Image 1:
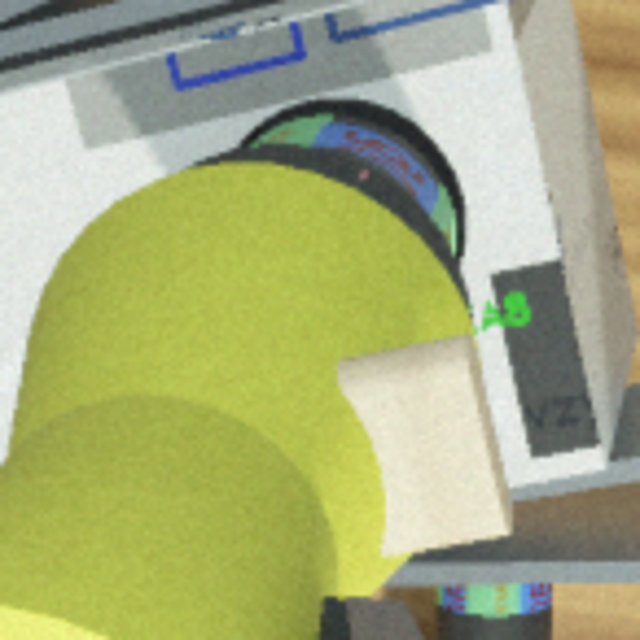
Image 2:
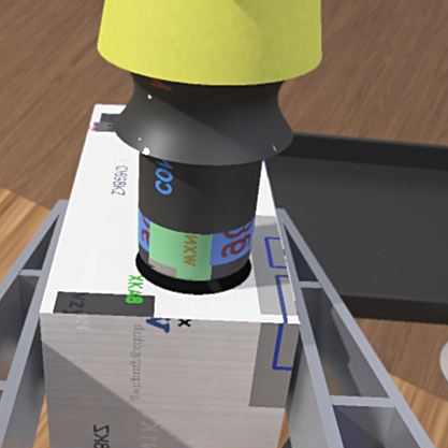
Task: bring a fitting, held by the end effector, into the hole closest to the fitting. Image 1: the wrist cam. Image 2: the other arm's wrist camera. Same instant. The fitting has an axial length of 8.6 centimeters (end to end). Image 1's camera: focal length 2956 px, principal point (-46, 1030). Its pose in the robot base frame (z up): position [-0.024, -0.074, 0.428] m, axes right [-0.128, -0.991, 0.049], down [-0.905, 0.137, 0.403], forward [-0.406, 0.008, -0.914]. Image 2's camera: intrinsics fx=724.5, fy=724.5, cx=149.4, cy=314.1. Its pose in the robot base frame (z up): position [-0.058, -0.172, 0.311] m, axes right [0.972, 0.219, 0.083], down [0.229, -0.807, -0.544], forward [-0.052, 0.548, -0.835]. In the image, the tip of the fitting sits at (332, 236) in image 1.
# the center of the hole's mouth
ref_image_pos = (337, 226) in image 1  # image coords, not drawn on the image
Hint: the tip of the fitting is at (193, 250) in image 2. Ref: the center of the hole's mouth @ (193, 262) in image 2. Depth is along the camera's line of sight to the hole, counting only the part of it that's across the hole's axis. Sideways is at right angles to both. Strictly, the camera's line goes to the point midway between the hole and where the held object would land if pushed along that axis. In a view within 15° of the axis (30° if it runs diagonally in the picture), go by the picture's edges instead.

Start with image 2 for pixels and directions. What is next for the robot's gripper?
It's lined up and straight, so push it straight in.
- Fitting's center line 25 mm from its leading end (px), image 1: (262, 369)
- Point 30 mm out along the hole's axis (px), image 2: (208, 55)
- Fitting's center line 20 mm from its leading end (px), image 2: (203, 118)
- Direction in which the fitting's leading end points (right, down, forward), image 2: [-0.03, 0.81, 0.59]
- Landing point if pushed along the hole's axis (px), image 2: (192, 261)
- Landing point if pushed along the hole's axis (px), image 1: (337, 227)
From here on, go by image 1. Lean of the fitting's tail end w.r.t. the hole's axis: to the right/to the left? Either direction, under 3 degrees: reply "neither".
neither
